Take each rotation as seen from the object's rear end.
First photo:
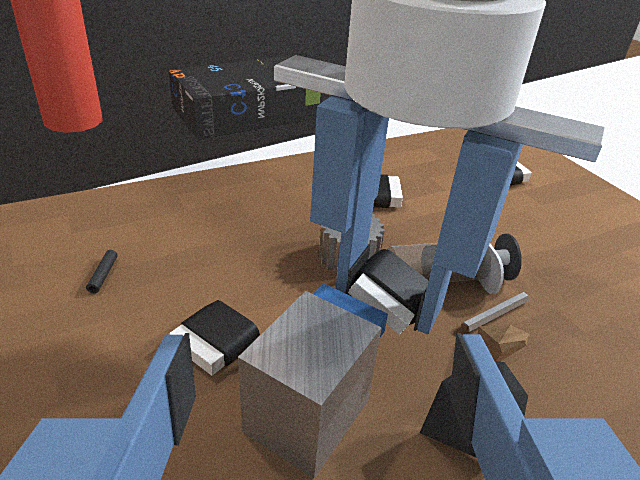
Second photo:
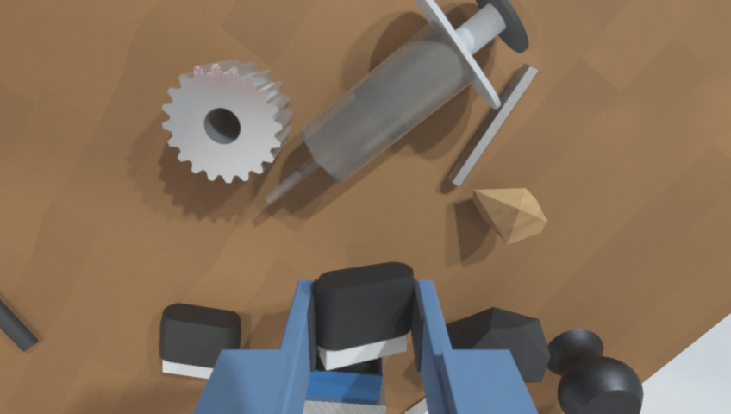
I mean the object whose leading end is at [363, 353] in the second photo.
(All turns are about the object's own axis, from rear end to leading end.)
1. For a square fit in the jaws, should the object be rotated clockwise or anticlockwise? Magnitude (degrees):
22° clockwise
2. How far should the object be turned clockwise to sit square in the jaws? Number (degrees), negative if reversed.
+22
